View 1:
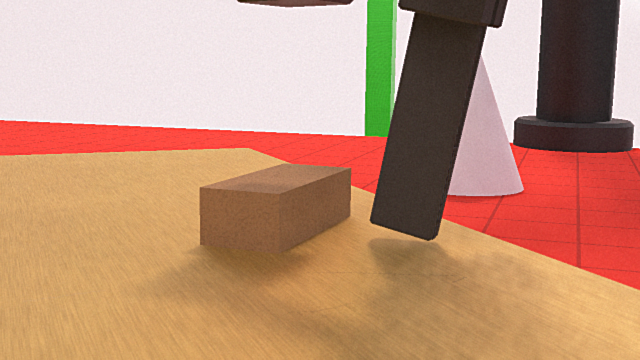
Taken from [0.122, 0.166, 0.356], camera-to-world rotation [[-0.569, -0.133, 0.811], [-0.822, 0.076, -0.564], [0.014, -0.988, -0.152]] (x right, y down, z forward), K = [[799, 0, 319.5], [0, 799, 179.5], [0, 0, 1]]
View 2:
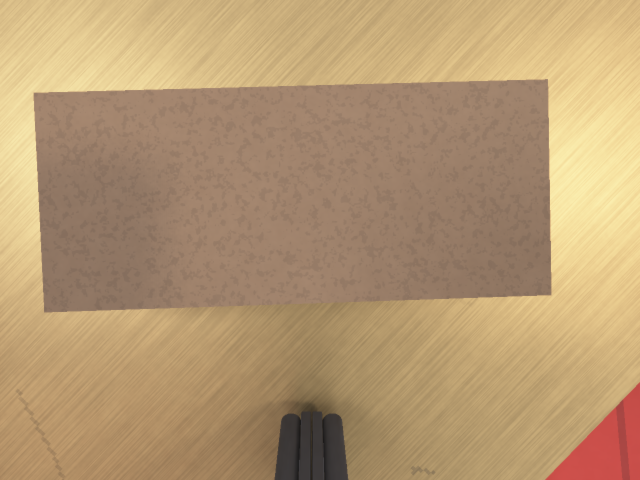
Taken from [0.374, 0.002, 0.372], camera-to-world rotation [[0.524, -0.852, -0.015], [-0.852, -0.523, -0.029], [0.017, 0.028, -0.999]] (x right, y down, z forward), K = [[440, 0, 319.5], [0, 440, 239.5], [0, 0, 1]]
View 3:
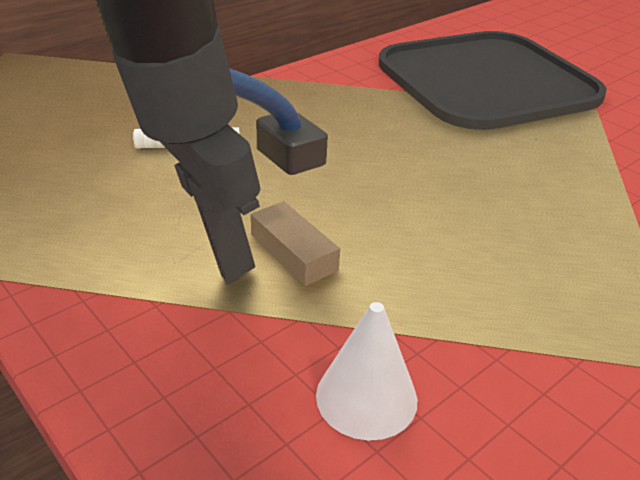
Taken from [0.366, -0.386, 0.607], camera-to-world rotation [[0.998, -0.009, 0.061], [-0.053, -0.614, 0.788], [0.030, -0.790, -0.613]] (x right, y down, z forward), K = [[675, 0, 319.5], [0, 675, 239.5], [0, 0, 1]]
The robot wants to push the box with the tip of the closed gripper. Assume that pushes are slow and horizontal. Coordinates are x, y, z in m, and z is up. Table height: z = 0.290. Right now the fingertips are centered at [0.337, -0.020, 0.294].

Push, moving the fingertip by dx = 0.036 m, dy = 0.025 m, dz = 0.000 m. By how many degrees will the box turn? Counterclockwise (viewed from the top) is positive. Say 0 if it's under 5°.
0

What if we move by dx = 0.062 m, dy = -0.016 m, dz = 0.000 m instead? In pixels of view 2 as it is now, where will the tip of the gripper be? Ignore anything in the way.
[569, 218]
